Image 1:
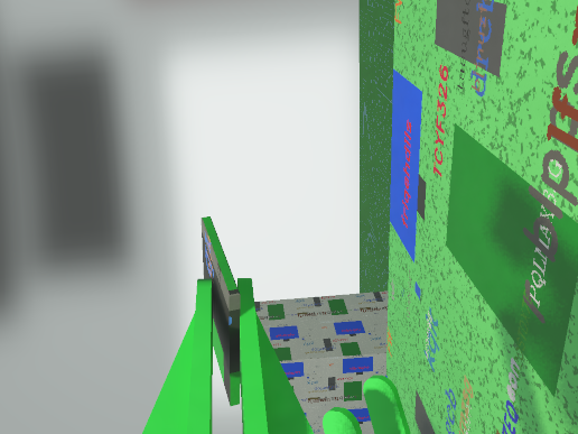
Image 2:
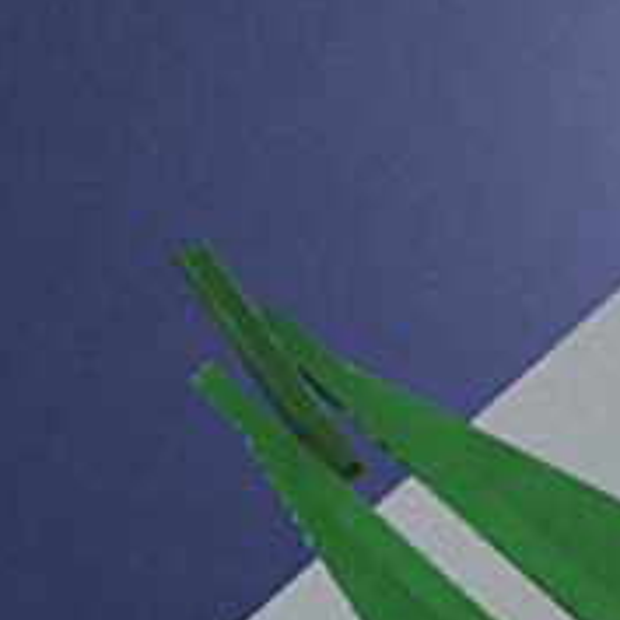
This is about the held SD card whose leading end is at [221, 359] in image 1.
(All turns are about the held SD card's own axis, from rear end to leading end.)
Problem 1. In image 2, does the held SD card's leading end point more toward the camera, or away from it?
Toward

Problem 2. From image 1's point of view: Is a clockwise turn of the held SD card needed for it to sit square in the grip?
Yes
